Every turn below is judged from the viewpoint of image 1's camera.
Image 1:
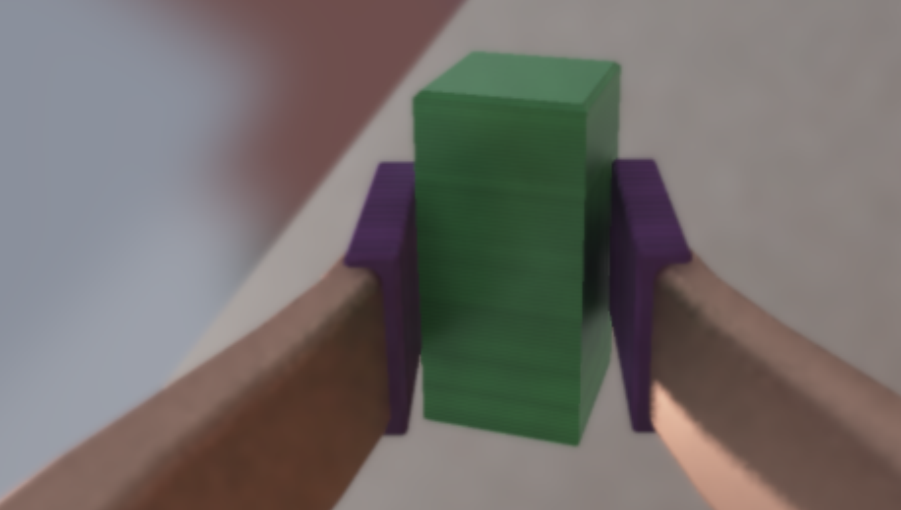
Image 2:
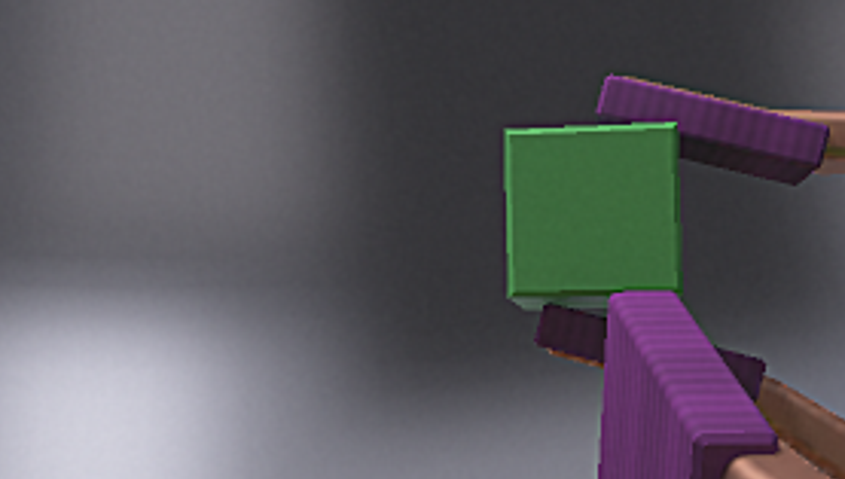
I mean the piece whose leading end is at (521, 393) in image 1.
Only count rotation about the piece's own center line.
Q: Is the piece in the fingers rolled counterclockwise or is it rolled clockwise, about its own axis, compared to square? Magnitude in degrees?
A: clockwise, 16°
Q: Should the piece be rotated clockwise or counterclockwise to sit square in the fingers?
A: counterclockwise
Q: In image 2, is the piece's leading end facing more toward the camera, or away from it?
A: toward
